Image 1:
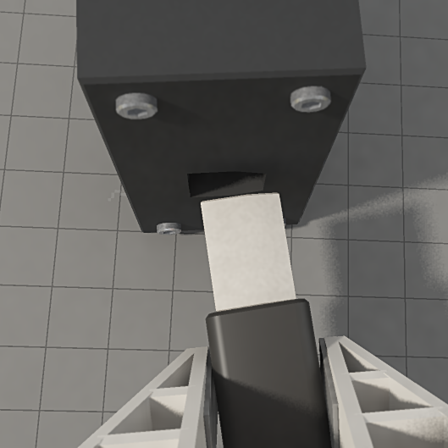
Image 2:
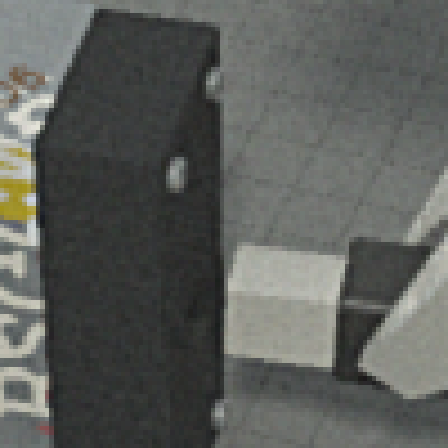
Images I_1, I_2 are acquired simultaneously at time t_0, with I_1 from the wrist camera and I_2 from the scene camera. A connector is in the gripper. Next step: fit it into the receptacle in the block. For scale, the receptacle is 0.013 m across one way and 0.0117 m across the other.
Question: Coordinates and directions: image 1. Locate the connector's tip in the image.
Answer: (241, 204)

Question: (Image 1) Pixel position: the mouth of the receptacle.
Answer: (226, 184)

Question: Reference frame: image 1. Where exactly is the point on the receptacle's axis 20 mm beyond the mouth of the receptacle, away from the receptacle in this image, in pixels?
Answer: (234, 313)

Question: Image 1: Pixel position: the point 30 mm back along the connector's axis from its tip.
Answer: (272, 411)

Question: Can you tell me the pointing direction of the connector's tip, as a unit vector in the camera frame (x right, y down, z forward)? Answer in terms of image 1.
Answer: [-0.16, -0.97, 0.19]

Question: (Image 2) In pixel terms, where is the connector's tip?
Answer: (231, 294)

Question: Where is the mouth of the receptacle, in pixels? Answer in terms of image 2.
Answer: (197, 323)

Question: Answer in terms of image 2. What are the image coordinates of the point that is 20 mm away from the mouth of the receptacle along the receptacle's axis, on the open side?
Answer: (335, 345)

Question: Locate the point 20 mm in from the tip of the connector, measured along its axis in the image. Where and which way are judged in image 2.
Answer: (373, 313)

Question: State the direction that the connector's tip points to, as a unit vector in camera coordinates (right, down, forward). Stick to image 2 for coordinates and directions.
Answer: [-0.98, -0.16, 0.11]

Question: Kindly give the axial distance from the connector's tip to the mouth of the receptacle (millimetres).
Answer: 4.6 mm

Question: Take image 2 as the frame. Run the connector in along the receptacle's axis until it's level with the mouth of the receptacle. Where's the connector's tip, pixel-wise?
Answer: (200, 289)

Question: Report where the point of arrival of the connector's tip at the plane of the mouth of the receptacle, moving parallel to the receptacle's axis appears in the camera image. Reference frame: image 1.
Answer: (239, 174)

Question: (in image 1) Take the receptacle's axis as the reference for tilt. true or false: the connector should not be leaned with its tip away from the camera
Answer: false

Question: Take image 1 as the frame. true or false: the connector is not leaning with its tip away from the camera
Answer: true

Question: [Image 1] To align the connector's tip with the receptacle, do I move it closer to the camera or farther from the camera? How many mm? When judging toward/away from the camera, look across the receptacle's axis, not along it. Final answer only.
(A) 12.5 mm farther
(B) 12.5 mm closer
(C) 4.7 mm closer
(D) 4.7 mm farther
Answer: D

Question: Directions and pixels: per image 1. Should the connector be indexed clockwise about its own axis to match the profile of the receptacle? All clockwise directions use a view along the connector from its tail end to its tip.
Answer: Yes

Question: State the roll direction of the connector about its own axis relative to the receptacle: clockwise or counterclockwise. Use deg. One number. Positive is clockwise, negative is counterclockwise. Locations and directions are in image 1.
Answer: -4

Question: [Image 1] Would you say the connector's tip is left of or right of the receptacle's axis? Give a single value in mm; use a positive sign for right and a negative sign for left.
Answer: +2.0

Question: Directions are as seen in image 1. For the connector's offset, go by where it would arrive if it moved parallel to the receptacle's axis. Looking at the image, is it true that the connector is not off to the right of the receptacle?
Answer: No

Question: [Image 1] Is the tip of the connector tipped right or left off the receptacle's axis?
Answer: Left

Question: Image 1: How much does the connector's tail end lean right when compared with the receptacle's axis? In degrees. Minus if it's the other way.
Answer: +5

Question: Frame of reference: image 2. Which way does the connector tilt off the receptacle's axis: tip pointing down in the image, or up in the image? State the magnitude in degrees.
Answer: Down, 1 degree

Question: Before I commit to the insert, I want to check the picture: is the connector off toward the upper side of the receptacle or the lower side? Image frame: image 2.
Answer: It's off toward the upper side in the picture.

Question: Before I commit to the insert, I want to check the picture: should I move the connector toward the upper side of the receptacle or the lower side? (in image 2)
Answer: Move it toward the lower side in the picture.
